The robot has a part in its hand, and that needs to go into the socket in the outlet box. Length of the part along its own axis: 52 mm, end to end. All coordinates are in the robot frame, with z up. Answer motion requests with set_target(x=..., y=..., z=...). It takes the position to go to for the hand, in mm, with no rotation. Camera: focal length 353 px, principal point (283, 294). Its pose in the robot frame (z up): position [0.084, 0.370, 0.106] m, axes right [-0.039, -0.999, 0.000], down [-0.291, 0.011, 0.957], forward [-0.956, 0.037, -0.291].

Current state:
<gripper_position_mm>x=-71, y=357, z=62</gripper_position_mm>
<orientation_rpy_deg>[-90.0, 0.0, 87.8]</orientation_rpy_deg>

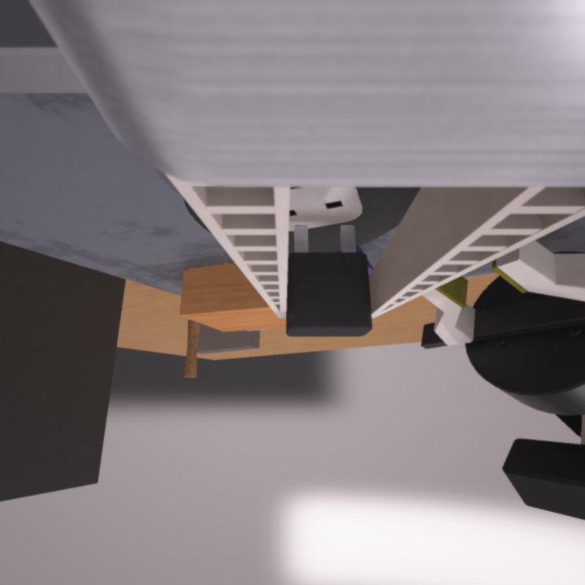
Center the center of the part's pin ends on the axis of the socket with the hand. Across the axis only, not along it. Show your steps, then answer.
Now at x=-71, y=357, z=62
Move by x=8, y=6, z=0
x: -71 + 8 = -63
y: 357 + 6 = 363
z: 62 + 0 = 62
So: set_target(x=-63, y=363, z=62)
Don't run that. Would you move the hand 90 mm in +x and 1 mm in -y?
set_target(x=19, y=356, z=62)
